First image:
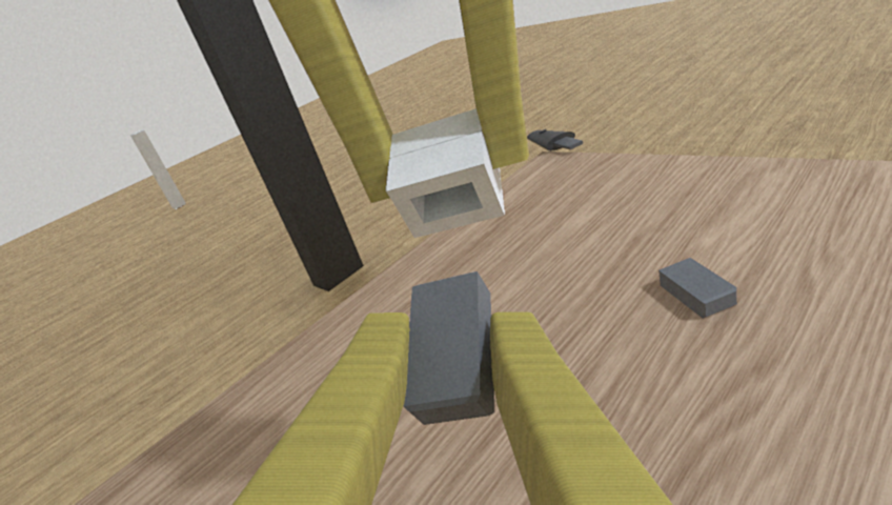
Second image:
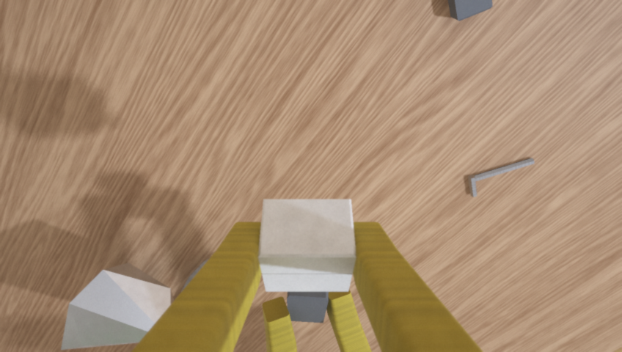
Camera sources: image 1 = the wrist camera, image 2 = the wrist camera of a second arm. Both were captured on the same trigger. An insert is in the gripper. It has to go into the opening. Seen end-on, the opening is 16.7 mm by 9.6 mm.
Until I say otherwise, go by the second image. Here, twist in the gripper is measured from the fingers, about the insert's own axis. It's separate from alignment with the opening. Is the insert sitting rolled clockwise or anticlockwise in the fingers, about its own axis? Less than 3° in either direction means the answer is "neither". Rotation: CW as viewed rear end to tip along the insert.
anticlockwise

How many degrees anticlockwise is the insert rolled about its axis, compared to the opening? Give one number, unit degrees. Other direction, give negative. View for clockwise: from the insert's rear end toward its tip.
2.8

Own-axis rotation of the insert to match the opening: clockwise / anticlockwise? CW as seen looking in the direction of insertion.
clockwise

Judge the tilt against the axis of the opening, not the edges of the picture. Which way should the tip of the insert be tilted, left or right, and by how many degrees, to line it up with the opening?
Left, 1.8 degrees

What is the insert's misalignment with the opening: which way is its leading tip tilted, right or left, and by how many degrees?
Right, 1.8 degrees

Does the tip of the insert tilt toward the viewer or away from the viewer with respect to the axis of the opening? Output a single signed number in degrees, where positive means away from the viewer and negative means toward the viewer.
-1.2

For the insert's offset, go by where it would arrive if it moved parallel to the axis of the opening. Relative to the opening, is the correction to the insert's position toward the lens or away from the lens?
Toward the lens

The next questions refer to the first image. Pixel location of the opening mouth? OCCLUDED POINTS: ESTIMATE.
(446, 203)

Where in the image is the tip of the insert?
(451, 286)

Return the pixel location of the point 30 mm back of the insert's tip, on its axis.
(449, 412)

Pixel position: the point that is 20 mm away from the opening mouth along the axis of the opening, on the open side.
(447, 262)

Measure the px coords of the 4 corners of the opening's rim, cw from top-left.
(409, 198), (471, 181), (483, 208), (423, 223)

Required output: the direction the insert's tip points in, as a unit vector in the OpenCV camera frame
[0.03, -0.77, 0.64]

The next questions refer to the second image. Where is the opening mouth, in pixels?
(307, 263)

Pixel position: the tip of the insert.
(308, 287)

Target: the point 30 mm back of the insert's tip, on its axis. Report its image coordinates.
(305, 312)

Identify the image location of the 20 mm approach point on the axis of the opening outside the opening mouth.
(307, 287)

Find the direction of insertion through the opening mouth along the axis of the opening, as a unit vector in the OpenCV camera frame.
[0.00, -0.62, -0.78]

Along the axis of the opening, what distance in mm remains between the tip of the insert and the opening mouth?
25.6 mm

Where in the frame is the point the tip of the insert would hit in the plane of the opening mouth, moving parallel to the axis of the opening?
(308, 258)

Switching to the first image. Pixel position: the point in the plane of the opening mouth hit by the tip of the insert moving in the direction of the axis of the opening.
(450, 208)
